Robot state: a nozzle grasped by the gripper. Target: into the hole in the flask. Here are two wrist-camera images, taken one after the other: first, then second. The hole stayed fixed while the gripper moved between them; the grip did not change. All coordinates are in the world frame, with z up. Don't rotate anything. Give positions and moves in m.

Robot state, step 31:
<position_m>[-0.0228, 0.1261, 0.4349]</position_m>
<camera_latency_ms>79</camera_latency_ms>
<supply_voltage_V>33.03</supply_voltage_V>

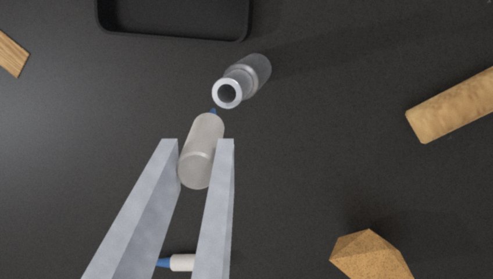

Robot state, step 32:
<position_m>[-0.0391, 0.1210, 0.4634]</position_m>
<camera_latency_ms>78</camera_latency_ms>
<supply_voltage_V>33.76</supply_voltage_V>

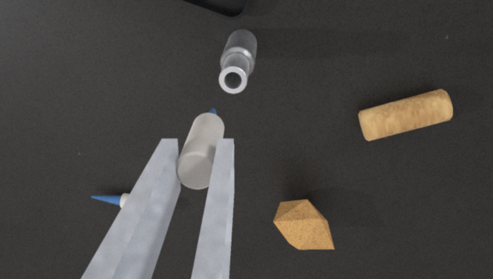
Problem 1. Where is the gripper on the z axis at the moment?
0.4634
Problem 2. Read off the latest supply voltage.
33.76 V
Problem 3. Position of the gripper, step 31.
[-0.0228, 0.1261, 0.4349]
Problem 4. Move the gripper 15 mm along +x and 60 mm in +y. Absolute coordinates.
[-0.0241, 0.1810, 0.4634]
